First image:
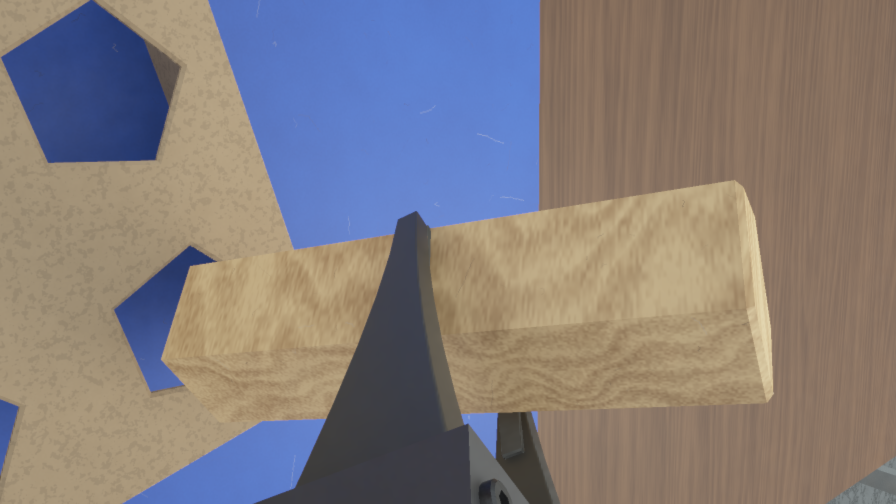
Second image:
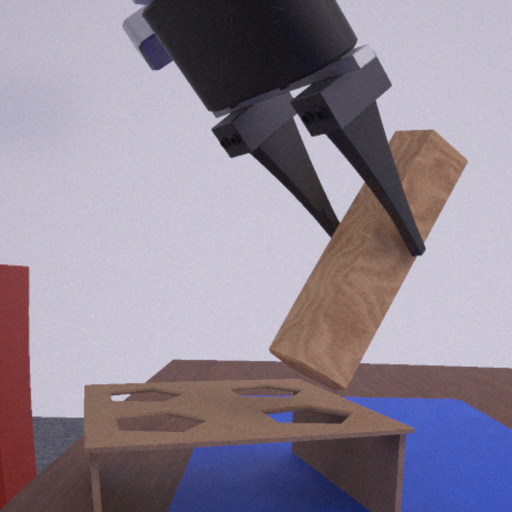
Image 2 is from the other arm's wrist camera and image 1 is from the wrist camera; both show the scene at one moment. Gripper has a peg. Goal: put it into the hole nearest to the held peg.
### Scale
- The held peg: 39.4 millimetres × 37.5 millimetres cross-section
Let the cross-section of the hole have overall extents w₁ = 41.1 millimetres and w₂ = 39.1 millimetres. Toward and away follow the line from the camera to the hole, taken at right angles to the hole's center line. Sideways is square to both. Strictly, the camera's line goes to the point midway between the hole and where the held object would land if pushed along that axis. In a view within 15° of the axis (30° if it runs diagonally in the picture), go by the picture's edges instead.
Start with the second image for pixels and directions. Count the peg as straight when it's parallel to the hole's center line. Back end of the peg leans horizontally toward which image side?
Right
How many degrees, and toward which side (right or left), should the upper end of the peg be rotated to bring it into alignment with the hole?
26.4° to the left
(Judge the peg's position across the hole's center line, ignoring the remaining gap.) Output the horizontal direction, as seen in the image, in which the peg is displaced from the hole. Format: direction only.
left
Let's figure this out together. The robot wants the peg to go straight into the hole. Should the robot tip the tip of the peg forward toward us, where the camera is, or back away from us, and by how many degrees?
Back away from us, 14.1 degrees.
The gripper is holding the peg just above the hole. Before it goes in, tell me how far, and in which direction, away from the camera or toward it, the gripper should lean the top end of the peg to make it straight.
14.1 degrees, toward the camera
